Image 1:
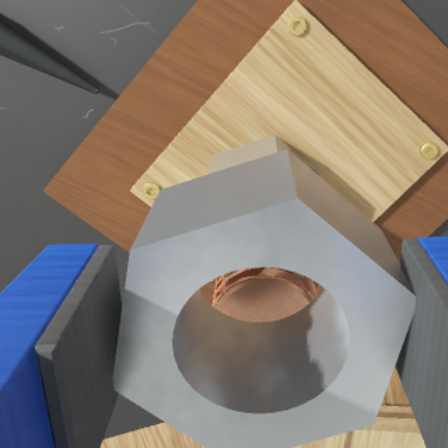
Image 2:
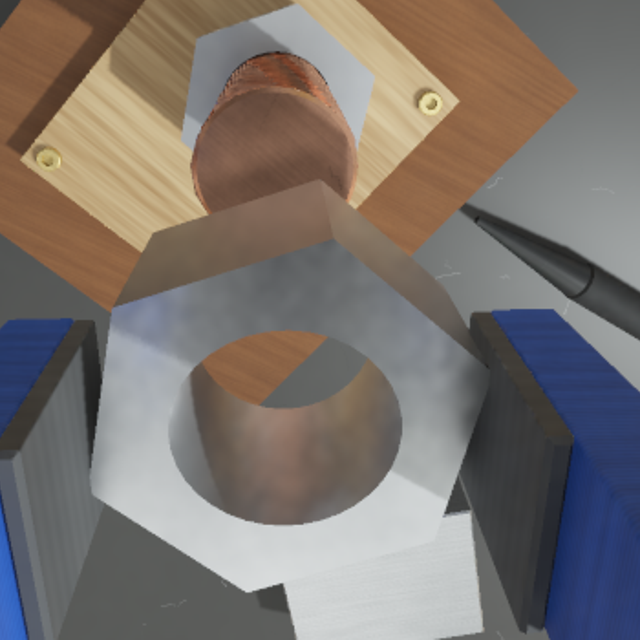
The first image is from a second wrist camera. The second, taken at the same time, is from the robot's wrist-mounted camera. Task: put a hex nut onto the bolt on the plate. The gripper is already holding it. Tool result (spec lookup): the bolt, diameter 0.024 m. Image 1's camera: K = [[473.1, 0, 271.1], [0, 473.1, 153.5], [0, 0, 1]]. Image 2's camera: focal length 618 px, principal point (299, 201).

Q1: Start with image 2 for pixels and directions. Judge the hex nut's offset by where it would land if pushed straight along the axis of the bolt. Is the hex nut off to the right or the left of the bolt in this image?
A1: The right

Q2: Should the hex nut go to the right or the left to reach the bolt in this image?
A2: The left

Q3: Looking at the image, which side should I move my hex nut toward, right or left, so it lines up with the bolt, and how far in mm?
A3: Left, 1 mm

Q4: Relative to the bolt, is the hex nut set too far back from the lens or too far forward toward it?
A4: Too far back from the lens, 20 mm.
